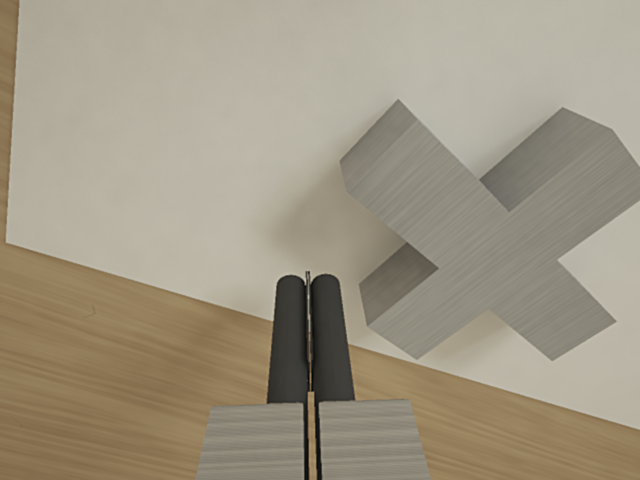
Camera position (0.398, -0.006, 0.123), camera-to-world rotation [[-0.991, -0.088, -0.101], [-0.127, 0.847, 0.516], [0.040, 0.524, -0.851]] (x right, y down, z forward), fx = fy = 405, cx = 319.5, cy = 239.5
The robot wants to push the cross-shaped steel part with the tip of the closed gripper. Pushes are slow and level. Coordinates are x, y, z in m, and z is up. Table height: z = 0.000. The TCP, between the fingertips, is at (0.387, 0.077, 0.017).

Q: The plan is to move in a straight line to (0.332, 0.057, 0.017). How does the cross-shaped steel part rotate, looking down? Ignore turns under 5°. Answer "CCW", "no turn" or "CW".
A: no turn
